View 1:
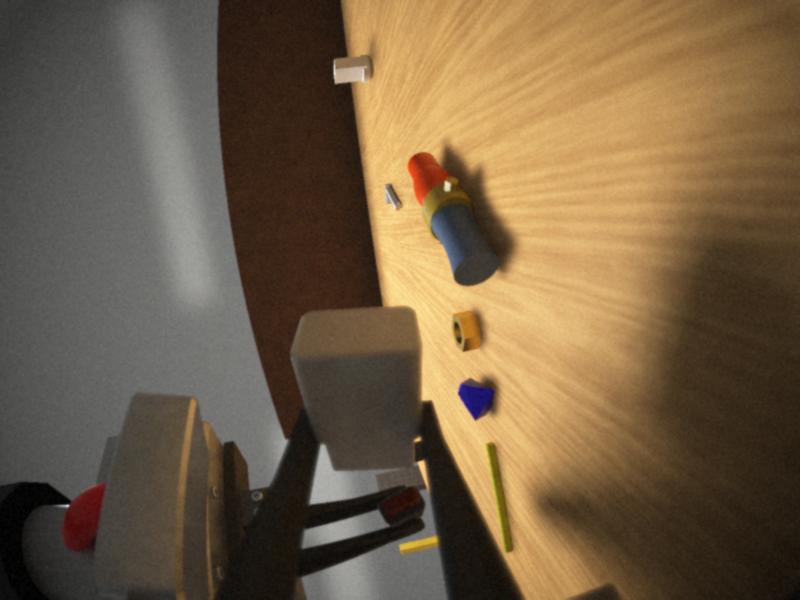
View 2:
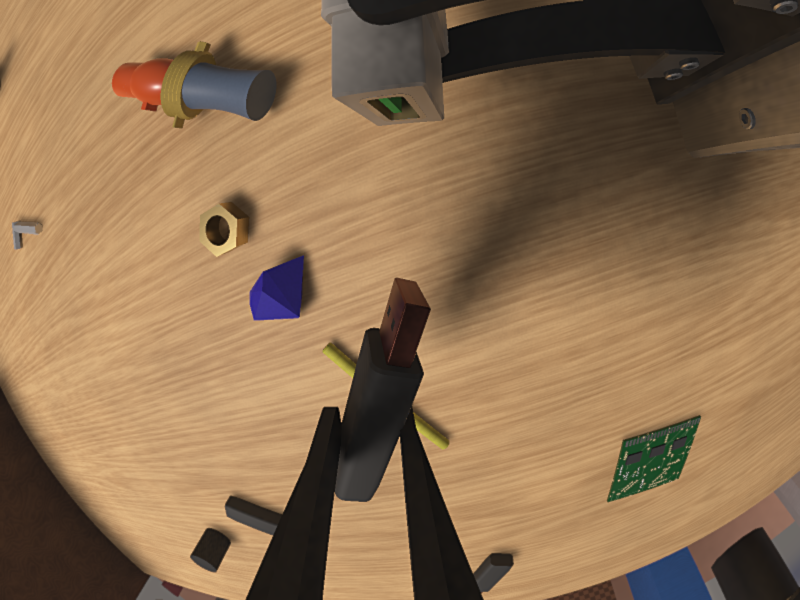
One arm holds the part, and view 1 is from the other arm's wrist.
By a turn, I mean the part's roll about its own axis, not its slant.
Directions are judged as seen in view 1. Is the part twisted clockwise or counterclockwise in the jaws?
Counterclockwise
